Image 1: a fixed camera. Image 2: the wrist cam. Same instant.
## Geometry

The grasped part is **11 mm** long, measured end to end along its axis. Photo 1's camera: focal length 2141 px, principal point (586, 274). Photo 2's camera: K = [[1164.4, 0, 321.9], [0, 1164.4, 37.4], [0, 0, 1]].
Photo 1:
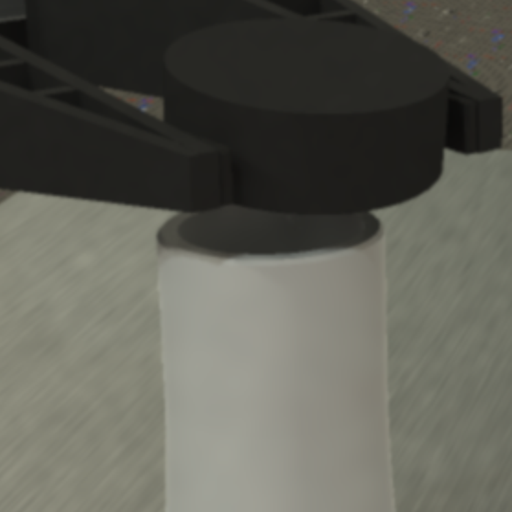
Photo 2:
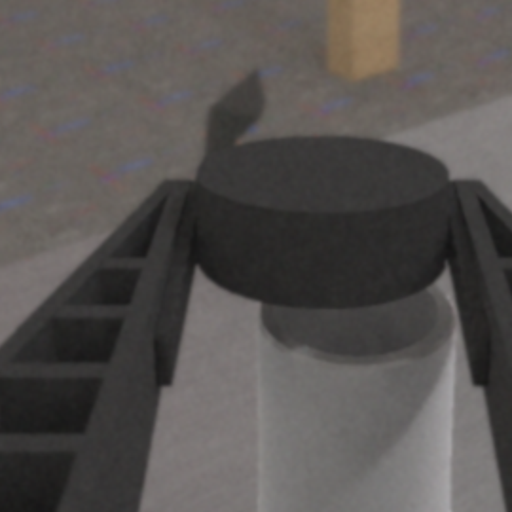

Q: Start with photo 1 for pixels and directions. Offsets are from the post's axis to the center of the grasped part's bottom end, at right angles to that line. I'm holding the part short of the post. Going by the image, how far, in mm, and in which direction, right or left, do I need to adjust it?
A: 4 mm, left
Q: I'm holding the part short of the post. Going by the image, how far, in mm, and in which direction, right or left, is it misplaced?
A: 4 mm, right
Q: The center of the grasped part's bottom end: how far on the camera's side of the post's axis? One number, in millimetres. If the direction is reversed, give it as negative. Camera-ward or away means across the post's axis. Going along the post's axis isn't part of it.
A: -2
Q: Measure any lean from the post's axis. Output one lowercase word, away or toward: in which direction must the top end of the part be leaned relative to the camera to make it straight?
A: away
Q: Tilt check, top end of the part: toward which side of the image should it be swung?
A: Left
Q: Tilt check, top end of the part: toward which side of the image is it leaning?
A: Right
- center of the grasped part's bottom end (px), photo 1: (304, 160)
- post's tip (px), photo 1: (271, 226)
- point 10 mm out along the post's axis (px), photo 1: (268, 137)
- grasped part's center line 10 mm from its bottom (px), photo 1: (307, 74)
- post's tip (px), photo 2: (356, 308)
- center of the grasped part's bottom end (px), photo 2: (321, 258)
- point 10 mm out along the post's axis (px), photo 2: (357, 236)
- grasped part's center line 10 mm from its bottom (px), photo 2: (322, 179)
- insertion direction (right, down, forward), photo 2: [0.00, 0.95, 0.32]
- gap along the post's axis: 7 mm
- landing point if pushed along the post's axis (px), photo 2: (321, 306)
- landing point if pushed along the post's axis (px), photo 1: (305, 220)
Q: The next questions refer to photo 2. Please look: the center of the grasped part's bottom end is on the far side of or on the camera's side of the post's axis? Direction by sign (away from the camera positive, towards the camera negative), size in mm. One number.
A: 0
